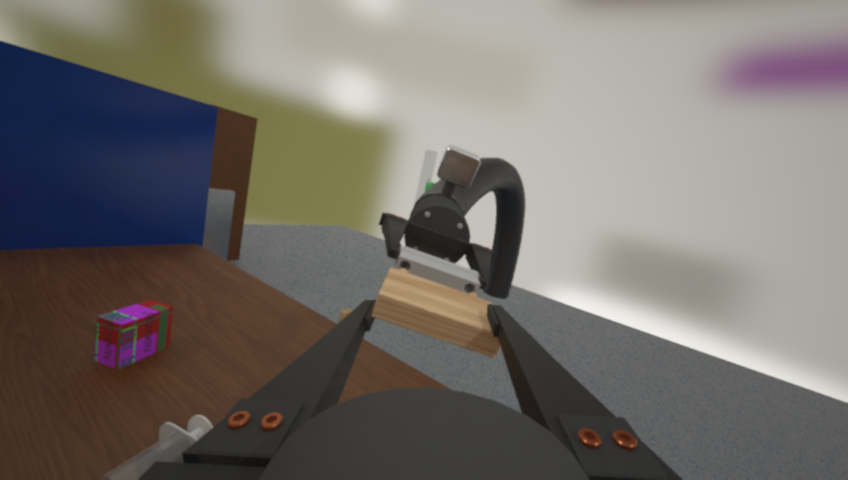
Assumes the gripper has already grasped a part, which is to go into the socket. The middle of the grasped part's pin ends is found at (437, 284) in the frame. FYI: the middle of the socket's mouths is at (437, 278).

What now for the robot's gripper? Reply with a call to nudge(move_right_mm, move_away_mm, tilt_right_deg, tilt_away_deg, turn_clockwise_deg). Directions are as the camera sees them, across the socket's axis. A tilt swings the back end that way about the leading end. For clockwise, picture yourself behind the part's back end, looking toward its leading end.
nudge(-0.2, 0.5, 0, 0, 0)

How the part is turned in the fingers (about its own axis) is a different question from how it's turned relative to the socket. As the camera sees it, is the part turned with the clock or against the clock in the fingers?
with

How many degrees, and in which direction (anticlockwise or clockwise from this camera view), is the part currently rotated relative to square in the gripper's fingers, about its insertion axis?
18°, clockwise
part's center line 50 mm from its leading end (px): (438, 322)
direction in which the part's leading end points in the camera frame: [0.04, -0.22, 0.97]
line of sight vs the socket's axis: 20°
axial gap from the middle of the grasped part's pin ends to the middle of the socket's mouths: 13.5 mm
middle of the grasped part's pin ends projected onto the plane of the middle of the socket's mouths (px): (437, 277)
